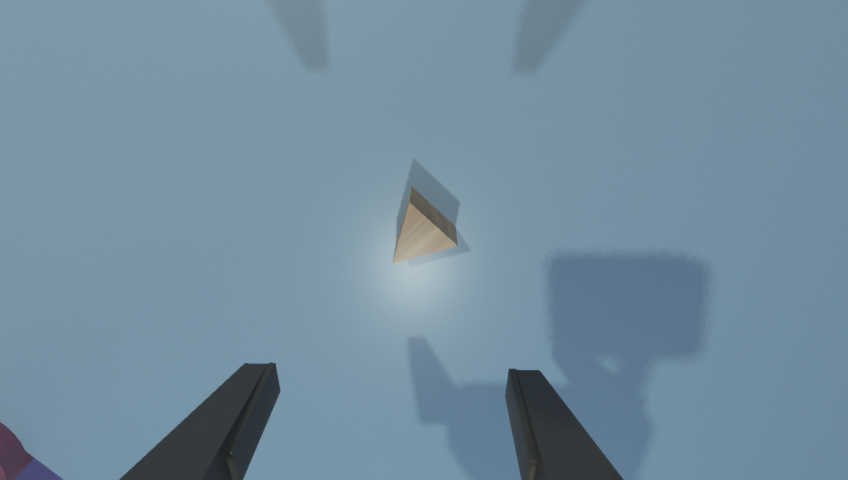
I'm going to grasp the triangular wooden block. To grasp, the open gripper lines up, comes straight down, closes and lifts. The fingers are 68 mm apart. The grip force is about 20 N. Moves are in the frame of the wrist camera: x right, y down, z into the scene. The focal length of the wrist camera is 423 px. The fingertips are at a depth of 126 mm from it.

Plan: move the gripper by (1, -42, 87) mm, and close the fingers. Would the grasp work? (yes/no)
yes
